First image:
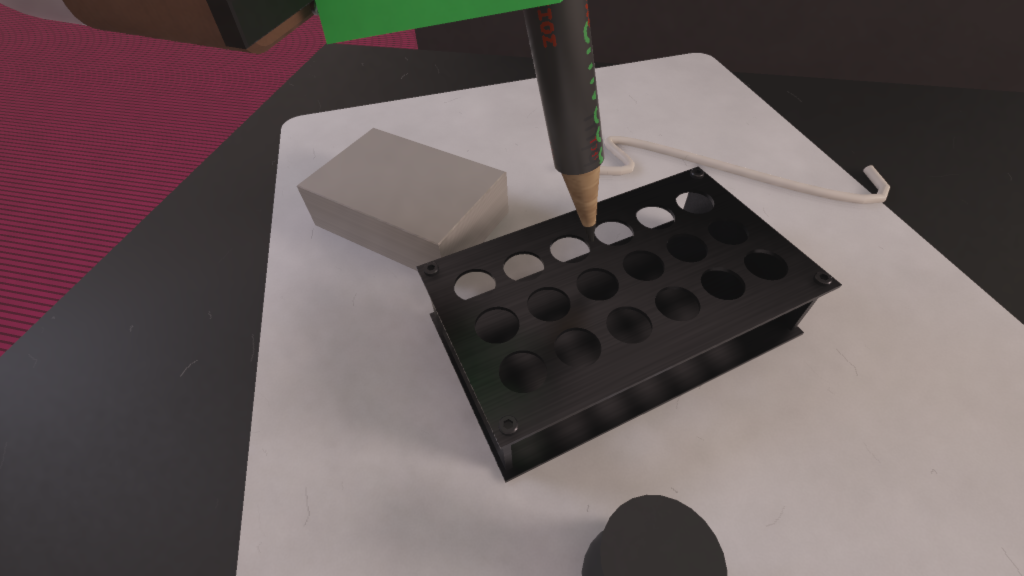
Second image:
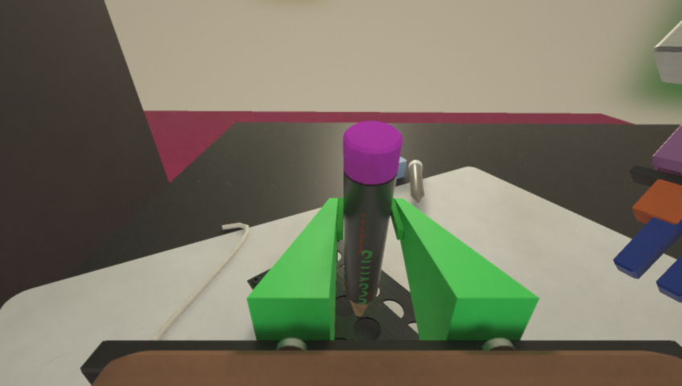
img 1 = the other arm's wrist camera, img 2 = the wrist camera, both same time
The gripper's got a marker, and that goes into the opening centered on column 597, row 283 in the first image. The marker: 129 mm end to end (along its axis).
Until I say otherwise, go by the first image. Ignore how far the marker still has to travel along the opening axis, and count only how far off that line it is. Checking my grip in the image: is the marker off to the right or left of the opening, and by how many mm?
Left, 5.1 mm

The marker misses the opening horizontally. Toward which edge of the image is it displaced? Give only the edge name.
left

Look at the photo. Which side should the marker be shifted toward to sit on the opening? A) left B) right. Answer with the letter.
B

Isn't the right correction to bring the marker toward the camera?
Yes

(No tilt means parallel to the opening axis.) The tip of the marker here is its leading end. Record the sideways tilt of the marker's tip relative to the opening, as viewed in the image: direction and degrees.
Right, 12.3°

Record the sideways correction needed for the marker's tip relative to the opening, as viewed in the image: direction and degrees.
Left, 12.3°
